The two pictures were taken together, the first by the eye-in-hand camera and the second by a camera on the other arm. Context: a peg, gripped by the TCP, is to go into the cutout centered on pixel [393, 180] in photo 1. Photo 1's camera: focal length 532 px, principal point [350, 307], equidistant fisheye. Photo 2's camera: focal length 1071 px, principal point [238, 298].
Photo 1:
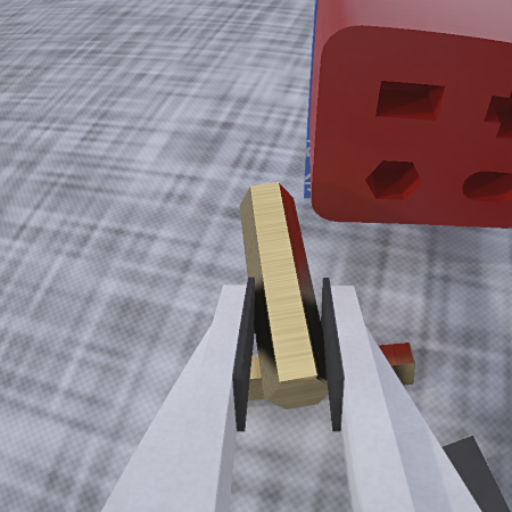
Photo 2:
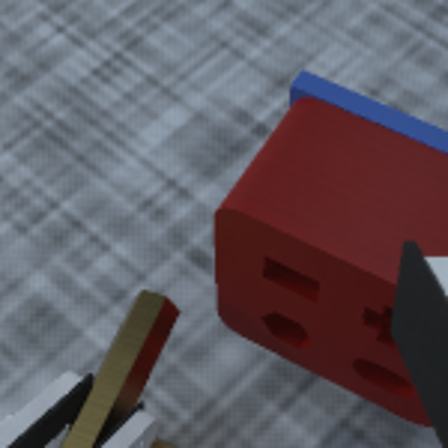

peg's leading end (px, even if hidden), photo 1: [266, 200]
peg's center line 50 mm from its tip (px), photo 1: [298, 381]
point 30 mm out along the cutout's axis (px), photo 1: [409, 266]
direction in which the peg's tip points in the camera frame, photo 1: [-0.21, -0.80, 0.56]
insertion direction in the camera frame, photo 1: [-0.06, -0.81, 0.58]
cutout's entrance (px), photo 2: [287, 330]
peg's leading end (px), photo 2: [158, 303]
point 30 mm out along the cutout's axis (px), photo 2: [229, 421]
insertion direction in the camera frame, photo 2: [0.50, -0.75, 0.44]
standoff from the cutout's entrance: 10.7 mm
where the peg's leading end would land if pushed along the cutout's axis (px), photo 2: [179, 273]
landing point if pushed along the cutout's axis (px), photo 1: [268, 172]

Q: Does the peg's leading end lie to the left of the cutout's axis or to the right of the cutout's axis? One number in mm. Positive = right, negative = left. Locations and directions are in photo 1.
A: -32.7

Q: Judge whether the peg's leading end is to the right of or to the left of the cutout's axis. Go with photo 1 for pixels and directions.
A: left

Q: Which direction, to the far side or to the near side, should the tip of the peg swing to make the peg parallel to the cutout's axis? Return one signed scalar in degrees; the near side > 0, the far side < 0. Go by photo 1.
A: -1

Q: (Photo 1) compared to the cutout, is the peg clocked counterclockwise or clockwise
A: counterclockwise

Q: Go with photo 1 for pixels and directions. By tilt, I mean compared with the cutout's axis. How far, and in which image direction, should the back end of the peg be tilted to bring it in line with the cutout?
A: 9° to the left

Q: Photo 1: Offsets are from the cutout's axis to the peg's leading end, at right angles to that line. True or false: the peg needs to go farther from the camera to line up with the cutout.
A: True
